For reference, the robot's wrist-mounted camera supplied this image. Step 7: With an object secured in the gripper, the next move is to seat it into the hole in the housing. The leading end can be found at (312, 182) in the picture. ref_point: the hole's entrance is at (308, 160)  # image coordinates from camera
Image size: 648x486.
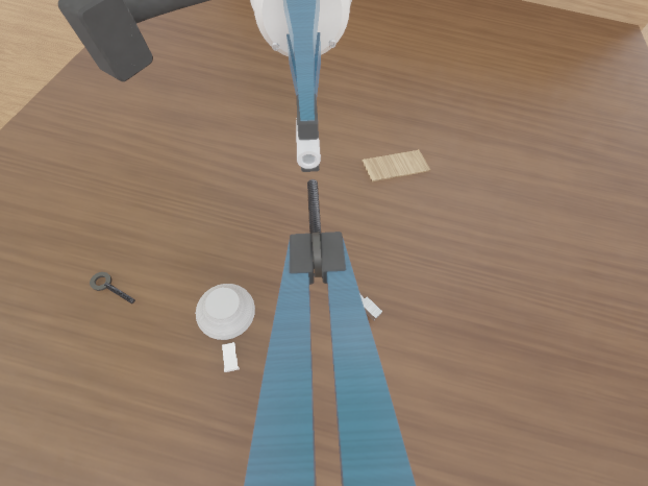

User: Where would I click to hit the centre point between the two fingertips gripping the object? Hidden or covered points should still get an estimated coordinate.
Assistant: (316, 239)
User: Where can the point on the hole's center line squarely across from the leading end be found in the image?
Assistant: (308, 160)
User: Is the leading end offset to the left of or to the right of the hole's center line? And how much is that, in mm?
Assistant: 1.1 mm right
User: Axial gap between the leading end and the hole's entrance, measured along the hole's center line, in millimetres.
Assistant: 0.2 mm
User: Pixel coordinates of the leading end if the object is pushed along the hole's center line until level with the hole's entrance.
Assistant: (312, 182)
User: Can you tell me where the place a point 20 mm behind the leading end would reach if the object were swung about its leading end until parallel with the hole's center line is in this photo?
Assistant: (314, 217)
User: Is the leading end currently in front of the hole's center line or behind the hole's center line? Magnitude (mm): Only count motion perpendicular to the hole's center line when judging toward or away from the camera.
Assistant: 14.0 mm behind
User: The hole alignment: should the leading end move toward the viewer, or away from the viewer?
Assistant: Toward
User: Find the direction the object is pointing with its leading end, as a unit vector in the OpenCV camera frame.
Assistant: [-0.05, -0.85, 0.53]
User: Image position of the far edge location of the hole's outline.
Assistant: (309, 164)
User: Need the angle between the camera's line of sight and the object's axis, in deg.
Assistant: 47
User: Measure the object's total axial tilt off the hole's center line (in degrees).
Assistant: 1
